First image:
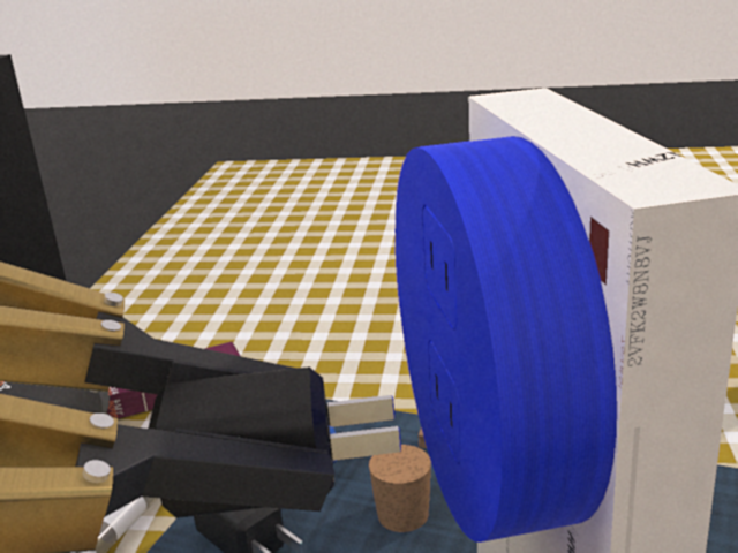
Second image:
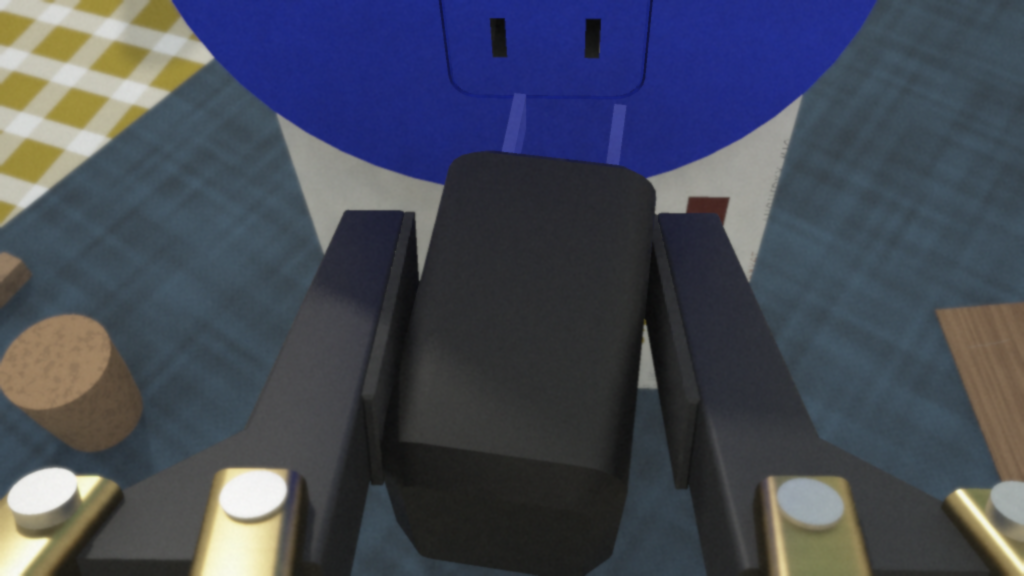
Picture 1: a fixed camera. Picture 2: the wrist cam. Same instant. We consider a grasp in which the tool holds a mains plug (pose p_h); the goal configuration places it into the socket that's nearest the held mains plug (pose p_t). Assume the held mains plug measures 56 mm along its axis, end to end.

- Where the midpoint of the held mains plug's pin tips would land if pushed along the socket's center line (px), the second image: (571, 48)
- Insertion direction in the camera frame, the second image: [0.06, -0.82, 0.56]
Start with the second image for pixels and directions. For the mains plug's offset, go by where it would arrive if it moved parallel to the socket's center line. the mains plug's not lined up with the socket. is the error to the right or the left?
to the right
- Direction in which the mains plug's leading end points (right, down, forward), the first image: [0.99, -0.11, 0.04]
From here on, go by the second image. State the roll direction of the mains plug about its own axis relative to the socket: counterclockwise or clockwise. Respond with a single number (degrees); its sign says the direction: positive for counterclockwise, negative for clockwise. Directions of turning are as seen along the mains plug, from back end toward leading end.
-2
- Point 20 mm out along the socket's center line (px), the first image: (363, 413)
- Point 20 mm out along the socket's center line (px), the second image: (539, 148)
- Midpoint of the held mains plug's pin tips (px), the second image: (569, 114)
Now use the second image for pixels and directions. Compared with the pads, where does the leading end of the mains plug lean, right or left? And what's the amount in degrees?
8° right
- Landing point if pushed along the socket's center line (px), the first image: (447, 414)
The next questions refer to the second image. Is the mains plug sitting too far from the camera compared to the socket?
Yes
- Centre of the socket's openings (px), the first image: (443, 400)
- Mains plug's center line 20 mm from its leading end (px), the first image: (313, 432)
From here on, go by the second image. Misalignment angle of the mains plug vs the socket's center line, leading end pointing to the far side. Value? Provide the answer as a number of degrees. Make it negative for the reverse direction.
-1
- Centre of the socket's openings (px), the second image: (545, 38)
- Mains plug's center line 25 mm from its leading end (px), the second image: (542, 272)
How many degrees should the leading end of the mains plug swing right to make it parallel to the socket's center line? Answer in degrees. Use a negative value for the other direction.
-6
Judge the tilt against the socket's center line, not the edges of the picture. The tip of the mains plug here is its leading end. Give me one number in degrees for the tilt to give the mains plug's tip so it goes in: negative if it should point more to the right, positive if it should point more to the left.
+6°
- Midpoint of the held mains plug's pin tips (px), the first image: (397, 422)
